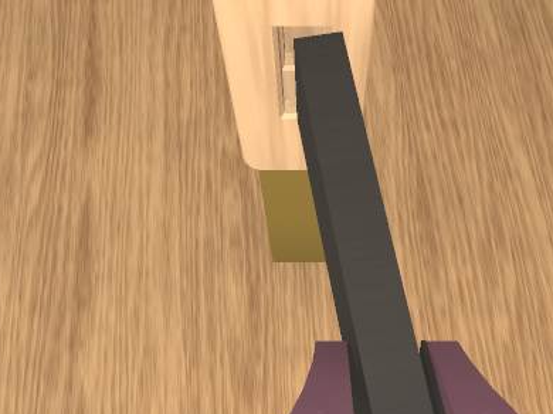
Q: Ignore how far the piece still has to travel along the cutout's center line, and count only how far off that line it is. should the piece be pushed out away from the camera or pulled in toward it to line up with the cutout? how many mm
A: pushed out away from the camera, 2.6 mm
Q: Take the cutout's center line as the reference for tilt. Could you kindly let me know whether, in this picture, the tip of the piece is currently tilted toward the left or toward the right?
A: The tip is tilted toward the left.
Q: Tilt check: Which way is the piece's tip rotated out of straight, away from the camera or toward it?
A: The tip is rotated 3° toward the camera.
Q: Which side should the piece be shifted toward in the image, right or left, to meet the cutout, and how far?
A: Left, 3.1 mm
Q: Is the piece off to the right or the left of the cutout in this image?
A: The right
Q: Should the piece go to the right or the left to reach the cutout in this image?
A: The left
